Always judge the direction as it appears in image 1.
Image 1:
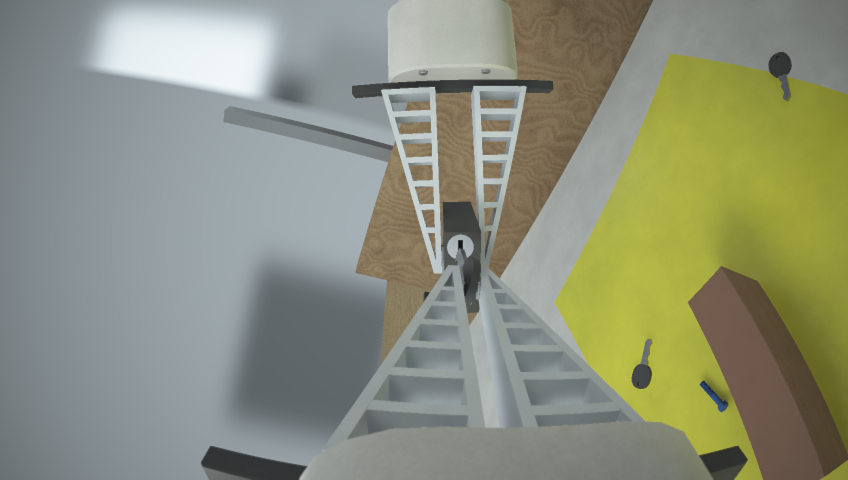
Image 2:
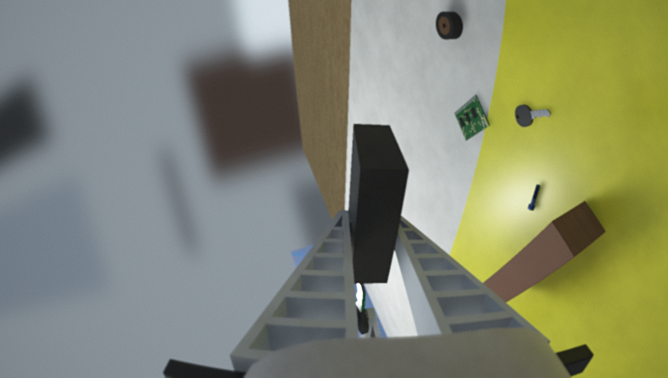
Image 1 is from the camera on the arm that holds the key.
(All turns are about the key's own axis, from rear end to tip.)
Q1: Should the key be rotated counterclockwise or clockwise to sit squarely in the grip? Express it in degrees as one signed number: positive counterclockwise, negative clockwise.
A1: 14
